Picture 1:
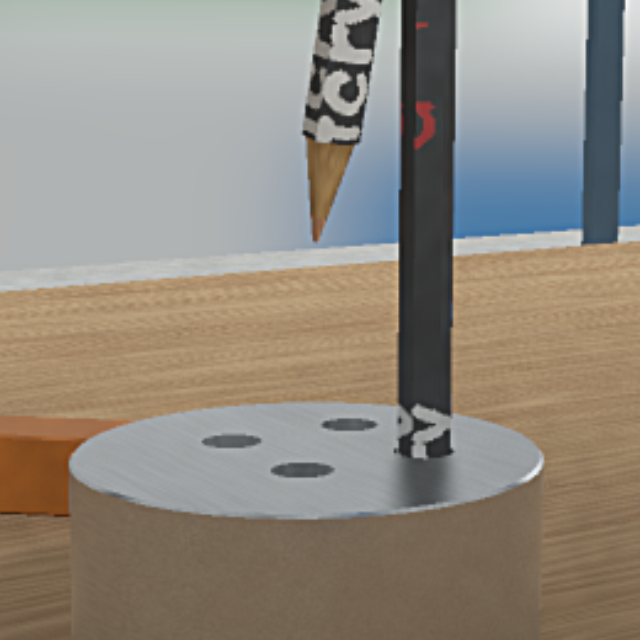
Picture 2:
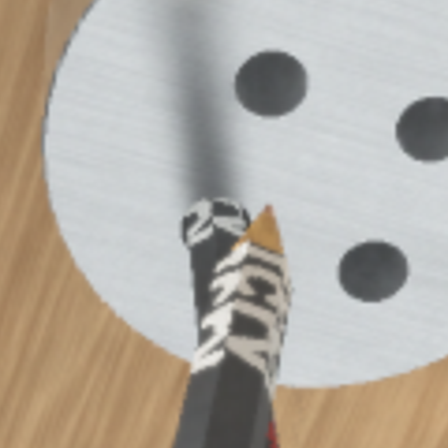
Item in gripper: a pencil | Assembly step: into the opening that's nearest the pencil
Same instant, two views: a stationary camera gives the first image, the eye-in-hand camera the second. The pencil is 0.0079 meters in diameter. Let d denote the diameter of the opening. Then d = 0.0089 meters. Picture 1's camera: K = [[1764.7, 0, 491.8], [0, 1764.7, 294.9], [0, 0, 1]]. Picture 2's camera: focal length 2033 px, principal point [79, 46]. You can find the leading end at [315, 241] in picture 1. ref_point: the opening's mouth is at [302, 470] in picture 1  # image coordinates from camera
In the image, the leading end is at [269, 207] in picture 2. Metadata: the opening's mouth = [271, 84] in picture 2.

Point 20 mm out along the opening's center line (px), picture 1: [302, 329]
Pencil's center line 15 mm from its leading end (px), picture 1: [331, 133]
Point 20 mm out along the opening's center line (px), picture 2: [287, 159]
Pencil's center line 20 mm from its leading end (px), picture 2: [248, 305]
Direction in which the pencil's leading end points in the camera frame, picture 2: [0.18, -0.40, 0.90]
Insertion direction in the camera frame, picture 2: [0.00, -0.40, 0.92]
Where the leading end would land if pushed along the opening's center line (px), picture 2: [245, 78]
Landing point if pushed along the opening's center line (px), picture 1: [314, 474]

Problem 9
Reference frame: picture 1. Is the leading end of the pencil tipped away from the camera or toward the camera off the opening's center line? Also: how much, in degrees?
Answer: 6.7° away

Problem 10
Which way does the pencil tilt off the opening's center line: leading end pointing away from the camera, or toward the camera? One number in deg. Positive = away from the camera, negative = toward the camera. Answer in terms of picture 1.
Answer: 6.7

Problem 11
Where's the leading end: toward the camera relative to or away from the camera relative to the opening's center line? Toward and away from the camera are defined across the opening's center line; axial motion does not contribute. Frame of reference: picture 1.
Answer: Toward

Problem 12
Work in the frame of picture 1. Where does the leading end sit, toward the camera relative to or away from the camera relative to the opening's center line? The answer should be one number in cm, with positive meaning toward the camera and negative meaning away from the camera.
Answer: 0.3

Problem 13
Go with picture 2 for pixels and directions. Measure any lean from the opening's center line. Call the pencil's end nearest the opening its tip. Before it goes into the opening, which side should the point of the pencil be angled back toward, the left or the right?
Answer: It should be angled back toward the left.
